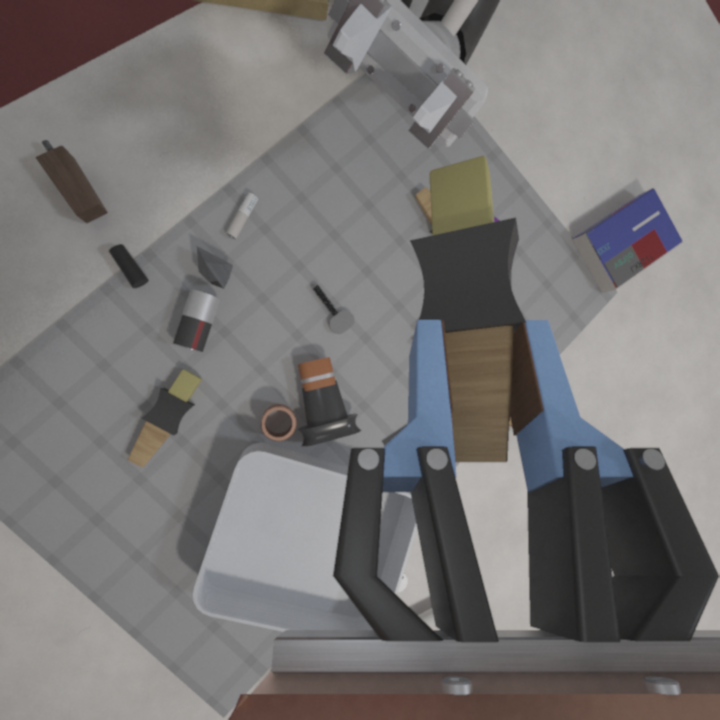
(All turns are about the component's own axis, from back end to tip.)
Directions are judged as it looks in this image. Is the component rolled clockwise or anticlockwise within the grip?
Anticlockwise
